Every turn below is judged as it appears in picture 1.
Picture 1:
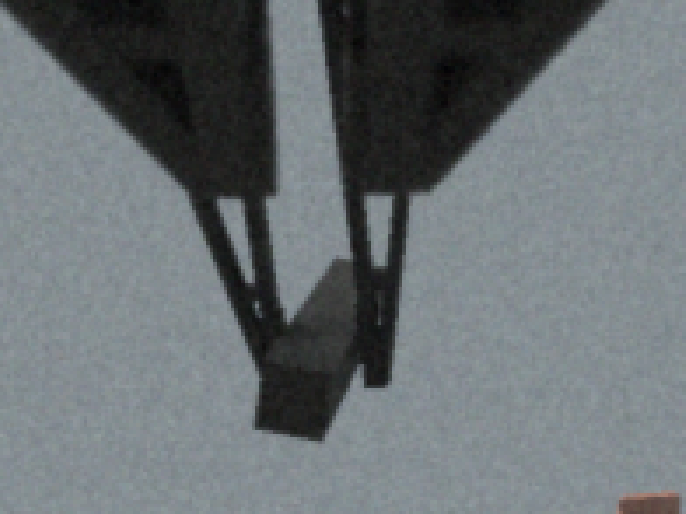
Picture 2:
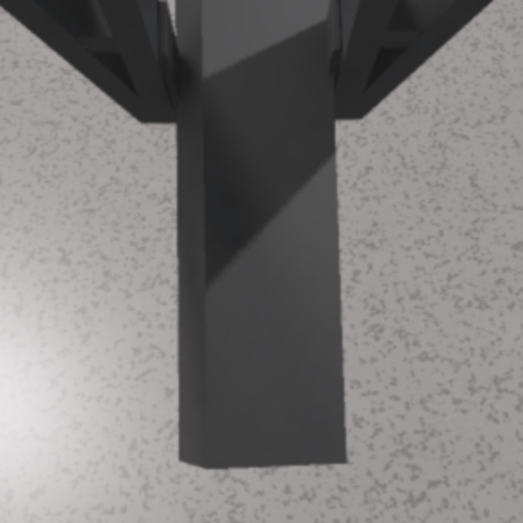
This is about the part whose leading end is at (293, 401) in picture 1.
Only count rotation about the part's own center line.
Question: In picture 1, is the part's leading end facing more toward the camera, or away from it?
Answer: toward
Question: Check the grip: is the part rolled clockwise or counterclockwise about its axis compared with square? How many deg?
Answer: 17° clockwise
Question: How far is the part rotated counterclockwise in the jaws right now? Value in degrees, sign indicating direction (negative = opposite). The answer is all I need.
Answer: -17
